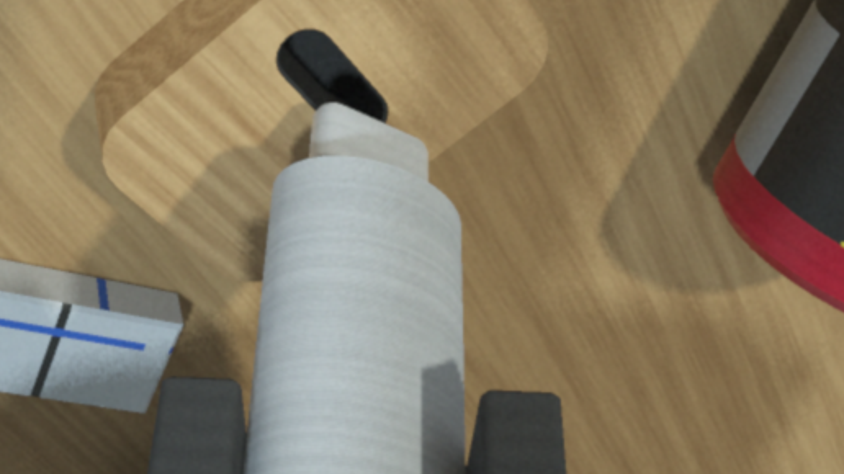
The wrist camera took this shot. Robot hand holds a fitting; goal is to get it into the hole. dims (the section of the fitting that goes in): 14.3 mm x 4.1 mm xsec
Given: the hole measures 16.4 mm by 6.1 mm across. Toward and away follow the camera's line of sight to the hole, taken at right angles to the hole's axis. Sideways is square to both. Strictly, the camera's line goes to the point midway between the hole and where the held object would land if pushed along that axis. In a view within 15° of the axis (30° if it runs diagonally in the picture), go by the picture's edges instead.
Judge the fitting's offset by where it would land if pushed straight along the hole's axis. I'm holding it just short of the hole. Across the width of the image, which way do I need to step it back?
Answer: To the left.

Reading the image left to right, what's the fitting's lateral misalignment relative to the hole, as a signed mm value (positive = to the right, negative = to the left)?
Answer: +2 mm

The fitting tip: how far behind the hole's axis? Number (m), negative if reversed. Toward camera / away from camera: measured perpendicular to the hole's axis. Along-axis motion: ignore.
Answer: 0.004

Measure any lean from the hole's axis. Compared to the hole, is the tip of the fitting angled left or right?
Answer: Right.

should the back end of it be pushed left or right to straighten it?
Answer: right

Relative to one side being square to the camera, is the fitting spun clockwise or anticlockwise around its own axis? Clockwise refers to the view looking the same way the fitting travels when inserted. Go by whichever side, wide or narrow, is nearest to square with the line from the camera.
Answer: Clockwise

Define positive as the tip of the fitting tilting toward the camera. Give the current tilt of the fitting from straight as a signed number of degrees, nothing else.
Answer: 8.2

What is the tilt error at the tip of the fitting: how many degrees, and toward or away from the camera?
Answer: 8.2° toward the camera

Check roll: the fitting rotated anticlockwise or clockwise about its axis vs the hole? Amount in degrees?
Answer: 24.8° anticlockwise

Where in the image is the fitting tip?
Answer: (371, 132)

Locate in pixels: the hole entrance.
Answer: (333, 87)

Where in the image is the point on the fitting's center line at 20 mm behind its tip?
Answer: (365, 272)

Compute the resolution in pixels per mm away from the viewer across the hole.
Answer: 7.6

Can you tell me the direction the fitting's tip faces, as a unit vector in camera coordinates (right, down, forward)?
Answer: [0.05, -0.80, 0.59]

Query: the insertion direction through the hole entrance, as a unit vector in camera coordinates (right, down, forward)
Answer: [-0.22, -0.61, 0.76]

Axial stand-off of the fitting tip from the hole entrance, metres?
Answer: 0.006 m

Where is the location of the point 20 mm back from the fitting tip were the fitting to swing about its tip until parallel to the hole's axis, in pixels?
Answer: (420, 233)

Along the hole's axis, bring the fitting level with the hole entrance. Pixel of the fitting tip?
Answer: (359, 107)
